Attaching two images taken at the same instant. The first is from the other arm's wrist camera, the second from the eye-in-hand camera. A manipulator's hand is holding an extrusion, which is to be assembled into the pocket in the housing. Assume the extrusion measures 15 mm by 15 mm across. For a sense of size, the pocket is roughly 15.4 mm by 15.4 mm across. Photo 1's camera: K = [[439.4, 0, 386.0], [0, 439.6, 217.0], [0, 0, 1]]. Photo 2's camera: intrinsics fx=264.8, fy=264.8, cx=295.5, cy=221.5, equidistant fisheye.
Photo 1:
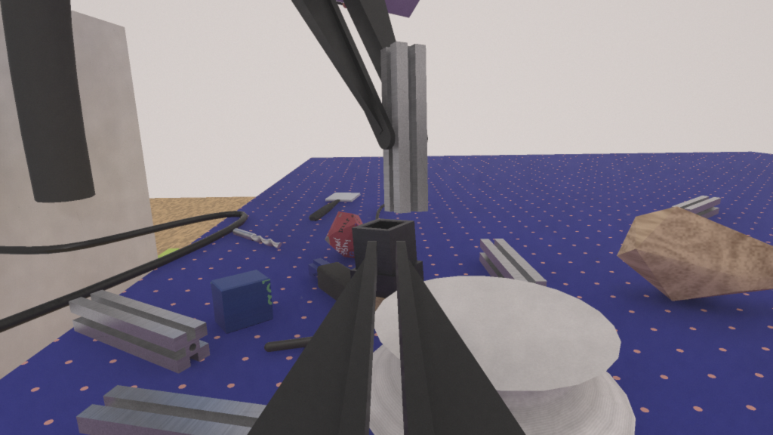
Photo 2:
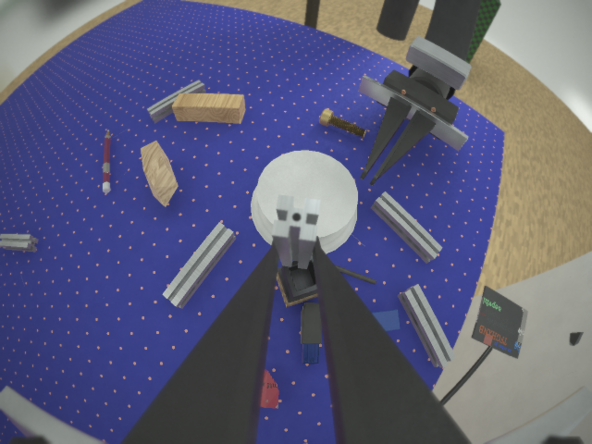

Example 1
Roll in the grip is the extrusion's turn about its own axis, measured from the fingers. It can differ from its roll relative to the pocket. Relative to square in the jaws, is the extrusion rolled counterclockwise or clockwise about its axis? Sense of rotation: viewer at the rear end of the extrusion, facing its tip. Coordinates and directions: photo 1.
clockwise
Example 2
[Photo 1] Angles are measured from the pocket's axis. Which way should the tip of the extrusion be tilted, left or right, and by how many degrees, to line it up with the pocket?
Right, 3 degrees
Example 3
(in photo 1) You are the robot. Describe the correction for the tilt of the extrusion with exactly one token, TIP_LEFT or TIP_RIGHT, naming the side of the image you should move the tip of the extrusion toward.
TIP_RIGHT
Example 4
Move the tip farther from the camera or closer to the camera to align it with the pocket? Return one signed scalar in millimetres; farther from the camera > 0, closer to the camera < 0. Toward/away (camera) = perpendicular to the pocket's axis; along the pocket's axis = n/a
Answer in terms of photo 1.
6
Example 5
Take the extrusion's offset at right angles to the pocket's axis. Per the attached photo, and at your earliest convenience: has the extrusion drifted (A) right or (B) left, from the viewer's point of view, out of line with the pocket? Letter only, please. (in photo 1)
A
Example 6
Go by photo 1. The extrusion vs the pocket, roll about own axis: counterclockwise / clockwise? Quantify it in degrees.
clockwise, 27°
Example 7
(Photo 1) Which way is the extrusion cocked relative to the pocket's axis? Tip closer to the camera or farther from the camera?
closer
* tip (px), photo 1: [406, 211]
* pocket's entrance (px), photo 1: [383, 224]
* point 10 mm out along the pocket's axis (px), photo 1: [381, 204]
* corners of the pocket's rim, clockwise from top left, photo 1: [361, 226], [380, 220], [405, 221], [387, 228]
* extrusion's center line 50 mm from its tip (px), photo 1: [403, 102]
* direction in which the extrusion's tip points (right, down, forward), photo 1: [0.02, 0.99, 0.11]
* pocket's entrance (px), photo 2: [304, 275]
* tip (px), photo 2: [296, 255]
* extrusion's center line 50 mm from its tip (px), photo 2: [296, 235]
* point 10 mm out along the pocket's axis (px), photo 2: [306, 272]
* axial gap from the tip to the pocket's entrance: 7 mm
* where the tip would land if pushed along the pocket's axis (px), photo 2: [295, 257]
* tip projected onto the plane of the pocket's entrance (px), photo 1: [407, 225]
